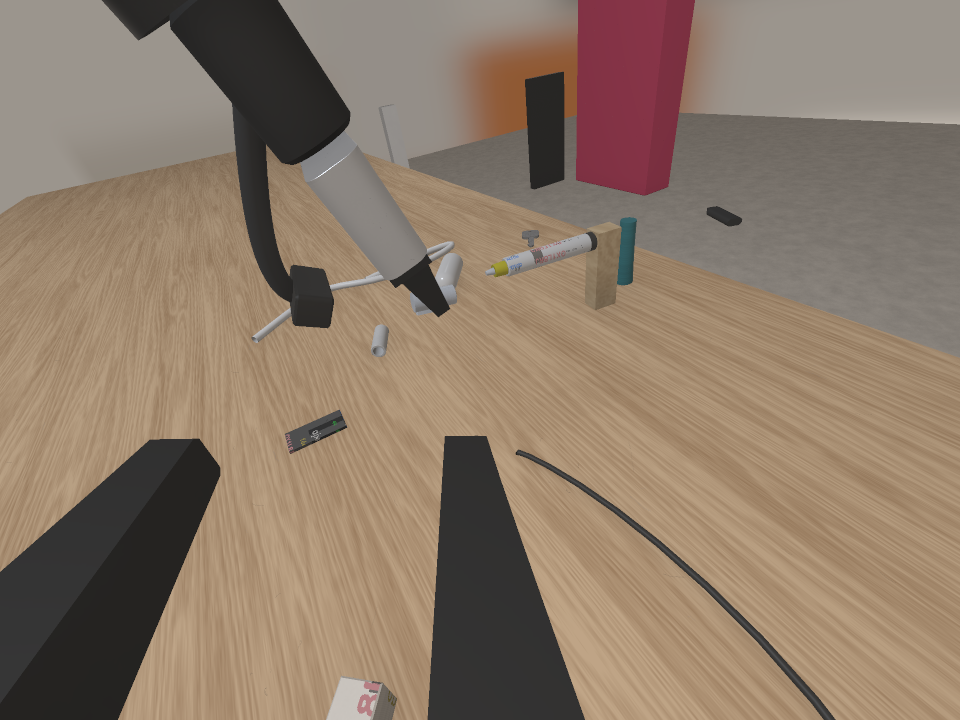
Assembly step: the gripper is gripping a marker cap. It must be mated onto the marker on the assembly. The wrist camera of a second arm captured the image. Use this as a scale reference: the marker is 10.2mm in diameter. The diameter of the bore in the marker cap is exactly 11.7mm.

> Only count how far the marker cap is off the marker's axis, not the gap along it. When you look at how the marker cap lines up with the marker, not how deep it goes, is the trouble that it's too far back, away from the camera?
Yes

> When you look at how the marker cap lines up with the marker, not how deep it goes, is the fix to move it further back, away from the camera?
No

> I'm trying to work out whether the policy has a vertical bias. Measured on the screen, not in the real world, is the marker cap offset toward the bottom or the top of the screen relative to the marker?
Bottom

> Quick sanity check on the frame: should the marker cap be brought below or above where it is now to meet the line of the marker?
Above

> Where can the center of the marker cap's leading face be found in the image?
[453, 294]

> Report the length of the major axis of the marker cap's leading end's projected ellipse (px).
20

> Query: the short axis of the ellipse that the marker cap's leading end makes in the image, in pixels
5

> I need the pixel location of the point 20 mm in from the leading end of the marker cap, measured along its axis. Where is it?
[427, 299]

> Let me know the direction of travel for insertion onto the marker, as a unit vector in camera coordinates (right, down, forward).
[0.92, -0.33, 0.23]

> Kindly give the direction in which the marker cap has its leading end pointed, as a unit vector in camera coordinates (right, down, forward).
[0.92, -0.25, 0.30]

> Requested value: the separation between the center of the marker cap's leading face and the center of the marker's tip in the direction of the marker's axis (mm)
24.0

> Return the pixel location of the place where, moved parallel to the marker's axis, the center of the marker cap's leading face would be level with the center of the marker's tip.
[484, 284]

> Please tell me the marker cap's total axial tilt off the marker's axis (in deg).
6
